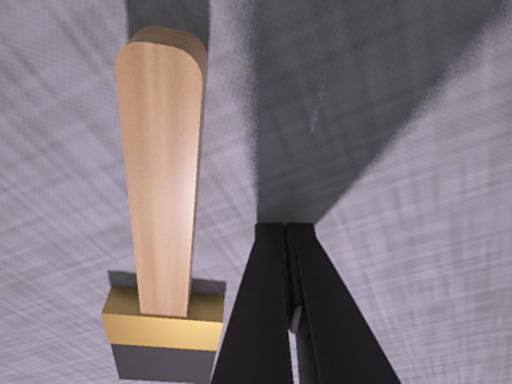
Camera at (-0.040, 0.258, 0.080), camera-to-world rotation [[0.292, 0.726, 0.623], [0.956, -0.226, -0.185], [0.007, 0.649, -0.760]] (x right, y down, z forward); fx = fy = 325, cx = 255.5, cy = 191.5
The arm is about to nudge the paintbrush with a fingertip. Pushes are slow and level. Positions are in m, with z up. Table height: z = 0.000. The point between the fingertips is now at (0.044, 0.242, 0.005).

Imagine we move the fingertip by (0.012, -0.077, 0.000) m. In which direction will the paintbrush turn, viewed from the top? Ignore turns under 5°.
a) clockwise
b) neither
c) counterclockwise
c

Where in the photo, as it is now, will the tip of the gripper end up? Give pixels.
(108, 293)

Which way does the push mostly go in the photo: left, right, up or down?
left

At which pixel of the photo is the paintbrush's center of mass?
(166, 304)

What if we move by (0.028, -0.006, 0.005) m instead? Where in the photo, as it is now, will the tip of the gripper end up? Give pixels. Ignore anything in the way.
(285, 296)

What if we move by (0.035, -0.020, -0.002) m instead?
(256, 295)

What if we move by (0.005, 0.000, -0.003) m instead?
(285, 240)

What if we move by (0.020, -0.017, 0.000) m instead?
(254, 279)
